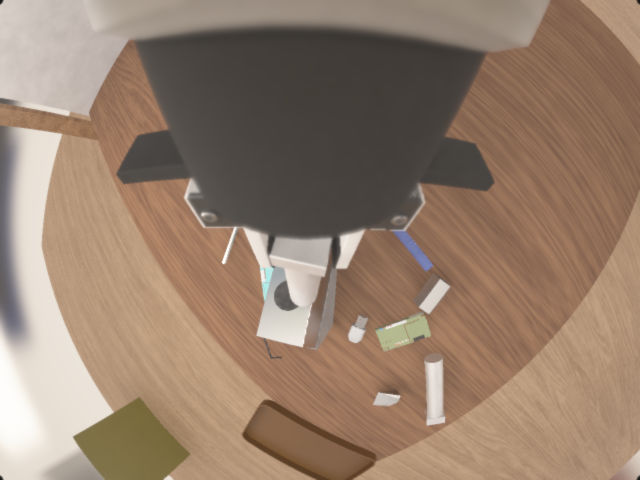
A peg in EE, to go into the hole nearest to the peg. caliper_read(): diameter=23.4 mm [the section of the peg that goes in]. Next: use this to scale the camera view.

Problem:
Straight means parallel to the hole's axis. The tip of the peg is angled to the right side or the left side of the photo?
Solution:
It is angled to the left side.
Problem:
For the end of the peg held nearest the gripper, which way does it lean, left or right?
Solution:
right
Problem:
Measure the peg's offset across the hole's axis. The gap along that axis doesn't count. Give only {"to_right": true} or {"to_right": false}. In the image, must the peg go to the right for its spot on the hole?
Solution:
{"to_right": false}
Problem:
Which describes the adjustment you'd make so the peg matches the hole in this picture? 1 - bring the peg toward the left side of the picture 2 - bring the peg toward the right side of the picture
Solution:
1
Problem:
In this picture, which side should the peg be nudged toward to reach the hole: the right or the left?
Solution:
It should be nudged toward the left.
